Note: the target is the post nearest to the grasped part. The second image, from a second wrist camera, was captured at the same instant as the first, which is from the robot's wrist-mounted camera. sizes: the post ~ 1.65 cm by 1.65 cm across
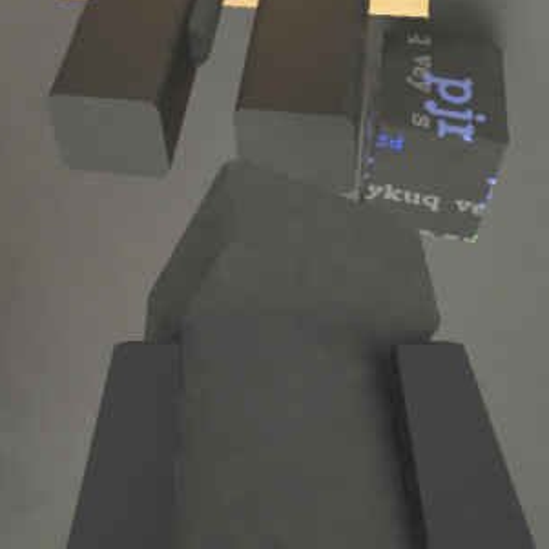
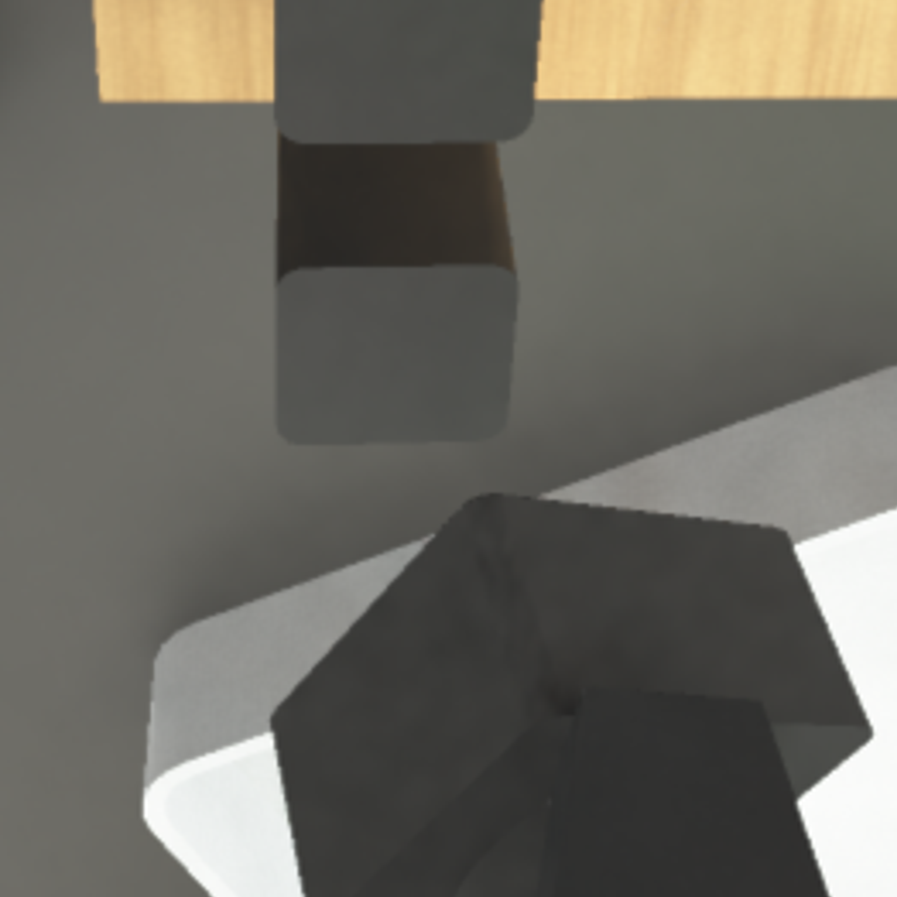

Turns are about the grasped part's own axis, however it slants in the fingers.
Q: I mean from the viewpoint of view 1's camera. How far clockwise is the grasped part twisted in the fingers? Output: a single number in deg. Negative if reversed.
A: 24
